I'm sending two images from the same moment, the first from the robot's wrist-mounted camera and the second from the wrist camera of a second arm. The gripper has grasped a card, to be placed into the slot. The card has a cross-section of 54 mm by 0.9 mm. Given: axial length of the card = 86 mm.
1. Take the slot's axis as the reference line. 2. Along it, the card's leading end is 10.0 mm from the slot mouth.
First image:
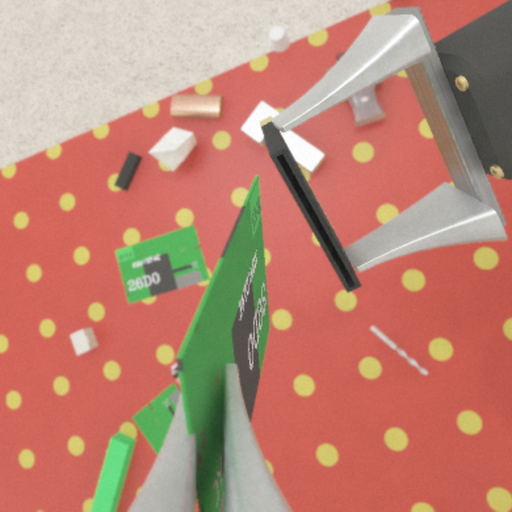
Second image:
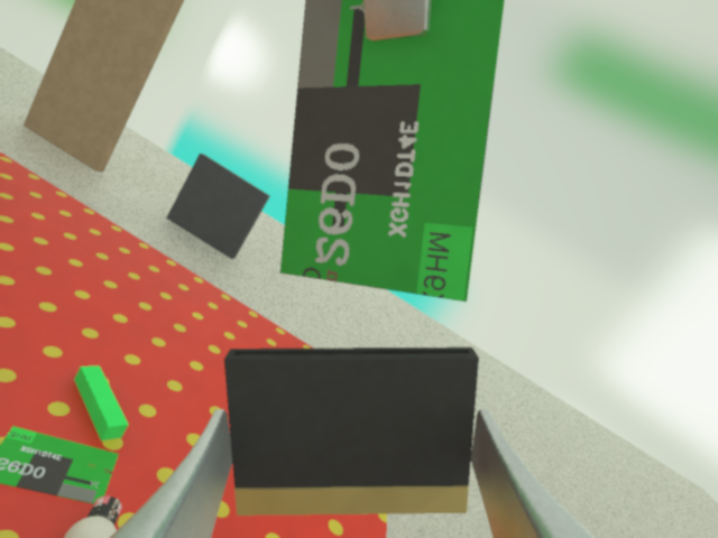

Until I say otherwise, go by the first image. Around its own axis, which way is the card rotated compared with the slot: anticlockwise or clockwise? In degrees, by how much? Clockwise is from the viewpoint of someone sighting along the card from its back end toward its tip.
Clockwise, 24°
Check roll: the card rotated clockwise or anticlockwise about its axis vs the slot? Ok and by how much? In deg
Clockwise, 24°
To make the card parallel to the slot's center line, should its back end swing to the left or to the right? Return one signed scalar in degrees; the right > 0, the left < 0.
12
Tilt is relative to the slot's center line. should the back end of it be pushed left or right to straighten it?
right
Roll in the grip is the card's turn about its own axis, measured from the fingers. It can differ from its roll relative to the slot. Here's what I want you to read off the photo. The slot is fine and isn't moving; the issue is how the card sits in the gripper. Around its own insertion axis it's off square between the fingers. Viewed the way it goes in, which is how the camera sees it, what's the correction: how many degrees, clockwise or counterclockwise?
6 degrees clockwise
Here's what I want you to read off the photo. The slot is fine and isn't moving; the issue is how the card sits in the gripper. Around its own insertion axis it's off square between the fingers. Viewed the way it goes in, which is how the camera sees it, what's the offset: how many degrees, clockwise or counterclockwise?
6 degrees counterclockwise
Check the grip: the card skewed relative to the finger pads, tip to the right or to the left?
Right
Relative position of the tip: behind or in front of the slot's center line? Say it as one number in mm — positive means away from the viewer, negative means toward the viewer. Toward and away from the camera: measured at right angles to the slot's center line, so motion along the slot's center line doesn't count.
0.1
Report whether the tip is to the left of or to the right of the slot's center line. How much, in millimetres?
Left, 19.7 mm
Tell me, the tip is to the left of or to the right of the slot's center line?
Left
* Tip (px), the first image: (263, 254)
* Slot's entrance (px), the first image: (318, 224)
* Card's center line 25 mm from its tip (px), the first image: (251, 297)
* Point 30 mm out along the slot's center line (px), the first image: (337, 269)
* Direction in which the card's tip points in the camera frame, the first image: [0.24, -0.35, 0.90]
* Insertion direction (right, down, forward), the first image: [0.02, -0.36, 0.93]
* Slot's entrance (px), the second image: (351, 352)
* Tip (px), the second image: (365, 286)
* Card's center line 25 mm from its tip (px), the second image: (375, 193)
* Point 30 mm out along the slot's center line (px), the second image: (351, 226)
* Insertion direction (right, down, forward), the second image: [0.00, 0.97, 0.26]
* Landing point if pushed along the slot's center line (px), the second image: (365, 320)
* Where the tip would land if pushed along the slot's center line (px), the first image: (260, 240)
